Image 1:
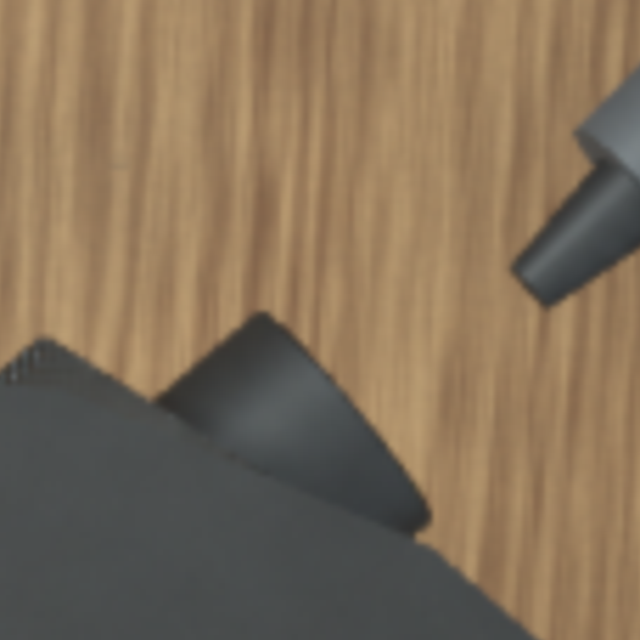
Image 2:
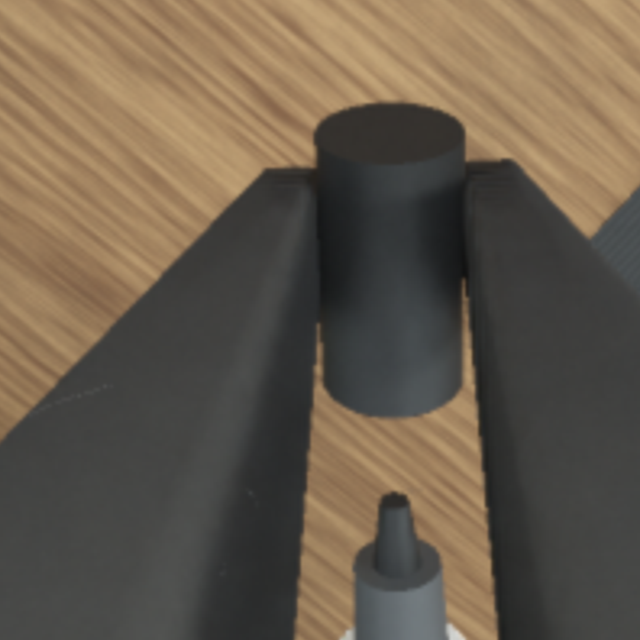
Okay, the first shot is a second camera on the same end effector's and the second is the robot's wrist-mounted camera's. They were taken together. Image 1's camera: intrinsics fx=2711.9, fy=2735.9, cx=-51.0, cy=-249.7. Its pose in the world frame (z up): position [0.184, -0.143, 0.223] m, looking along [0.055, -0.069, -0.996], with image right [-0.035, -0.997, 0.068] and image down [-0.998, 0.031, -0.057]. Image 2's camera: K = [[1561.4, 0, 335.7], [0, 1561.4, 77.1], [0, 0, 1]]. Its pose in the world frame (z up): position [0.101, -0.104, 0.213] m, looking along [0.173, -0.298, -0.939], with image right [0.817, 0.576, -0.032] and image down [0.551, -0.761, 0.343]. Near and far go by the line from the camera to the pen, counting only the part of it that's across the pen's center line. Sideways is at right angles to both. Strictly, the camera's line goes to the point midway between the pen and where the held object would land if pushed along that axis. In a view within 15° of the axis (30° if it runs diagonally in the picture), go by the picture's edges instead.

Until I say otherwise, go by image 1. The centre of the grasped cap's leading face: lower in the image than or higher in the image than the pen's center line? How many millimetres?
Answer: higher, 1.6 mm

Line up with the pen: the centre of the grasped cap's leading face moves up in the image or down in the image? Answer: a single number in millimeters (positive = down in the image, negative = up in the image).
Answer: 1.6

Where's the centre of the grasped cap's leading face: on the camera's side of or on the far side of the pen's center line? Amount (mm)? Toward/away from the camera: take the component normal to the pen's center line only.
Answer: far side, 4.4 mm

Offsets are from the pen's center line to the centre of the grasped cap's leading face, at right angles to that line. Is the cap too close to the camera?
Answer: No.

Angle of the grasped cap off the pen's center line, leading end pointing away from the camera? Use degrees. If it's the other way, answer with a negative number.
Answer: 3
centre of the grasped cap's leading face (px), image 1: (346, 412)
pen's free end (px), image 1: (528, 288)
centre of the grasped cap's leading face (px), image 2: (392, 379)
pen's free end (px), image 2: (394, 500)
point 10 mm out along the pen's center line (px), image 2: (390, 420)
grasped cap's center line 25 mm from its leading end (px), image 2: (390, 170)
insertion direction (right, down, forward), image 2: [0.05, 0.94, 0.34]
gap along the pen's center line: 12.2 mm
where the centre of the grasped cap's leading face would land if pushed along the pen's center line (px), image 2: (397, 475)
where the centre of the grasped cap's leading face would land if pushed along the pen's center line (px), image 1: (502, 272)

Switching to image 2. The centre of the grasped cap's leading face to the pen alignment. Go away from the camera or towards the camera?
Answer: towards

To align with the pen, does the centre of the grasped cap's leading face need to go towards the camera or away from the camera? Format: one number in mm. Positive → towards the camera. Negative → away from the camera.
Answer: 4.7
